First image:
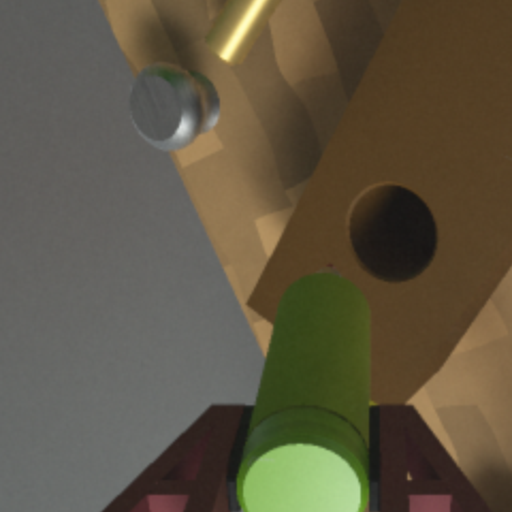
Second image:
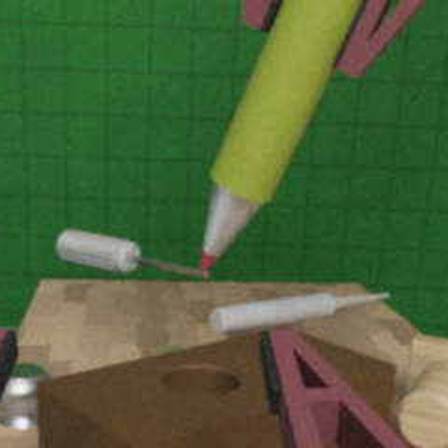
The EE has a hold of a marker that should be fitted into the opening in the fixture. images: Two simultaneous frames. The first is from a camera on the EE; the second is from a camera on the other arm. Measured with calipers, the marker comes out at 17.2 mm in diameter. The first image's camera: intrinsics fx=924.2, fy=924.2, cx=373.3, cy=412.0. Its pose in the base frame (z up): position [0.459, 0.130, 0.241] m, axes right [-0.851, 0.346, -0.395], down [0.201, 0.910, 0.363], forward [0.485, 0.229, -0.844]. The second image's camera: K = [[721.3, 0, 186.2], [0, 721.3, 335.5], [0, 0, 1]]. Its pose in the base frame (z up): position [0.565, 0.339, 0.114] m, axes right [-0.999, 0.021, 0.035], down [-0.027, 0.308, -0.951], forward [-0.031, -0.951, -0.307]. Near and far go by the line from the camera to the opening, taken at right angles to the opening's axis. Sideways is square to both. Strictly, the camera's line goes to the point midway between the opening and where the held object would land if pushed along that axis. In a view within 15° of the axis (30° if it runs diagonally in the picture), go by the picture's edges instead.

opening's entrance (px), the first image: (390, 233)
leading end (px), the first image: (329, 267)
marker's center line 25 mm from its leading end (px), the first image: (324, 313)
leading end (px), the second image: (202, 271)
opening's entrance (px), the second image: (201, 378)
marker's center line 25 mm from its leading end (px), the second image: (238, 191)
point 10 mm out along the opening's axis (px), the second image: (202, 346)
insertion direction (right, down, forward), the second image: [-0.04, 0.95, 0.31]
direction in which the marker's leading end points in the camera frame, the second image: [-0.37, 0.79, 0.50]
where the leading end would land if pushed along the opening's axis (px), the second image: (197, 379)
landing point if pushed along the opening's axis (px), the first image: (388, 236)
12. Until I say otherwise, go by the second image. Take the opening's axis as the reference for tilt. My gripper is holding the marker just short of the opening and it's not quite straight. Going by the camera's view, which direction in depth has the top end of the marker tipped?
Toward the camera
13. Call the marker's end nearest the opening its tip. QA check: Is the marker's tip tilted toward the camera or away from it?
The tip is tilted 13° away from the camera.
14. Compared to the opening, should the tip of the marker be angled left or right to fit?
Right.
